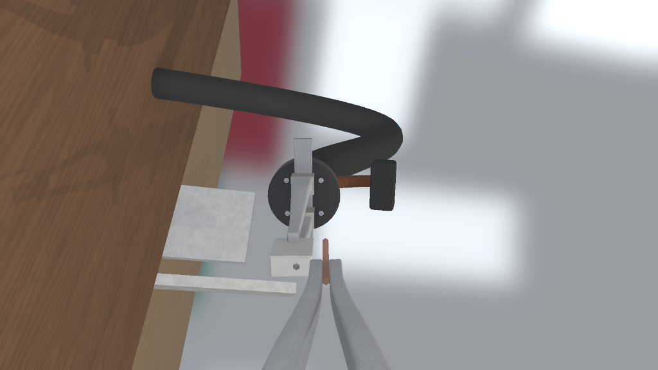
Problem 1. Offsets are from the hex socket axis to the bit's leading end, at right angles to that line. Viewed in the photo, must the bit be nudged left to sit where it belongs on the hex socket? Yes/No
Yes
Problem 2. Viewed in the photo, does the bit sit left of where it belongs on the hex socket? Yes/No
No
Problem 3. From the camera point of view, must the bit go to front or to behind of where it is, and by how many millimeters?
To behind, 18 mm
